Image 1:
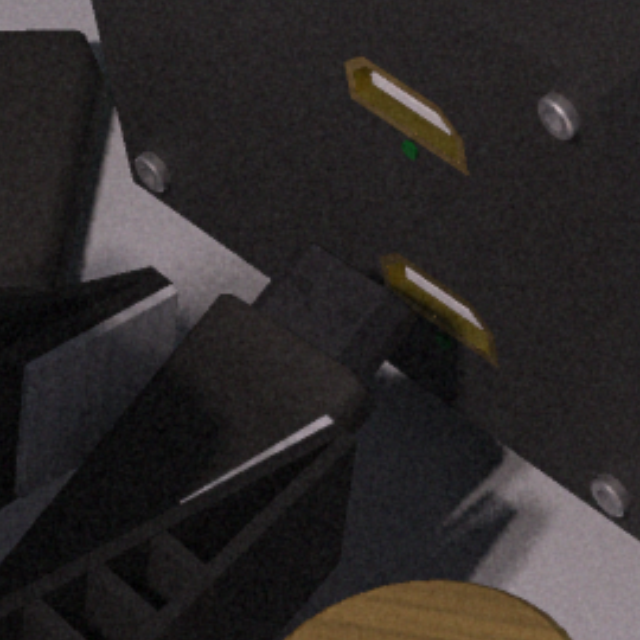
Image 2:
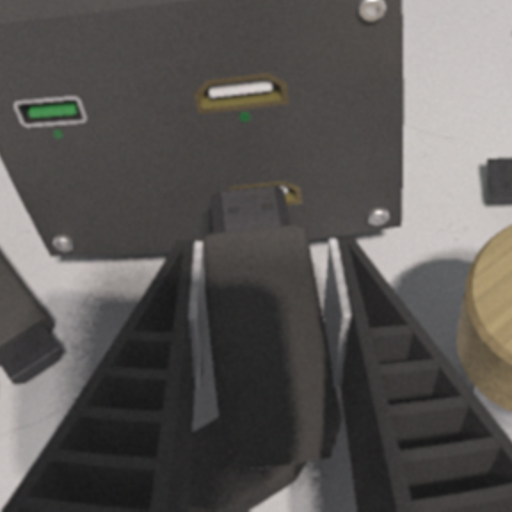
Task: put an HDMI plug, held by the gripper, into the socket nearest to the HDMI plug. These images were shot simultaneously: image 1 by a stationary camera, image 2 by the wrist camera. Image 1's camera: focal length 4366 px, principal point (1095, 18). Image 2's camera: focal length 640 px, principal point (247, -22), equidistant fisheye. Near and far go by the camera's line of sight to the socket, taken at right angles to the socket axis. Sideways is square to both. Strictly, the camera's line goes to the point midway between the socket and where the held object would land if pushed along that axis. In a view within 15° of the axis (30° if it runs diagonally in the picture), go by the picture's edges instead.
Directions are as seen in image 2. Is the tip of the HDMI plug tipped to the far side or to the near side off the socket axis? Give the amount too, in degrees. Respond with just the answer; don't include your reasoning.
18.1° to the near side
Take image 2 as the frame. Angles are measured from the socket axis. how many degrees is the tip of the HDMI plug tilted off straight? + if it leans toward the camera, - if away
+18.1°
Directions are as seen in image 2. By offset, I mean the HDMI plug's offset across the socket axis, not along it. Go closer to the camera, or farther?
Farther.
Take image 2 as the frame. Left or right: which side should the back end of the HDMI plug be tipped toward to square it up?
Left
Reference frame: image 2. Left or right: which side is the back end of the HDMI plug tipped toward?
Right
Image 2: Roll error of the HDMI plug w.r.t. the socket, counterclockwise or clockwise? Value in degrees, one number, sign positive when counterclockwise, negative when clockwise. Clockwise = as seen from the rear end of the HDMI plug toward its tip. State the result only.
-7.9
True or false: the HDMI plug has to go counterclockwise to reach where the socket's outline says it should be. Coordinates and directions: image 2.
True.
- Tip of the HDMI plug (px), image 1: (359, 275)
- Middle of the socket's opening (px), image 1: (437, 303)
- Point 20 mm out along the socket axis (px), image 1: (287, 415)
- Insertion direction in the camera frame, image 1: [0.66, -0.52, 0.55]
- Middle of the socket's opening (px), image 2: (259, 196)
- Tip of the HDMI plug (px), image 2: (247, 193)
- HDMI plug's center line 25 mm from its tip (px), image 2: (265, 319)
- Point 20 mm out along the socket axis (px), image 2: (262, 272)
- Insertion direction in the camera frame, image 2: [-0.01, -0.45, 0.89]
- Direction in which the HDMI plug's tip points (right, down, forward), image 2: [-0.12, -0.70, 0.70]
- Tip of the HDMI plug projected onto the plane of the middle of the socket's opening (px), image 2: (246, 165)
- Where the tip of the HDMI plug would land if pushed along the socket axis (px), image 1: (417, 232)
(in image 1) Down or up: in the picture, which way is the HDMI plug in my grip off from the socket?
up
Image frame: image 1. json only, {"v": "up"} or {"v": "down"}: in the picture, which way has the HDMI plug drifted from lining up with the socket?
{"v": "up"}
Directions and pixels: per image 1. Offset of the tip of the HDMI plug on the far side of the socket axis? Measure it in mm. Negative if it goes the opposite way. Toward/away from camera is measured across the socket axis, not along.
-6.3
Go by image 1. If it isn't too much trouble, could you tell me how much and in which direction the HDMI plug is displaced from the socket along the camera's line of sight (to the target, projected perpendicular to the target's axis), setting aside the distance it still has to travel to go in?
6.3 mm toward the camera
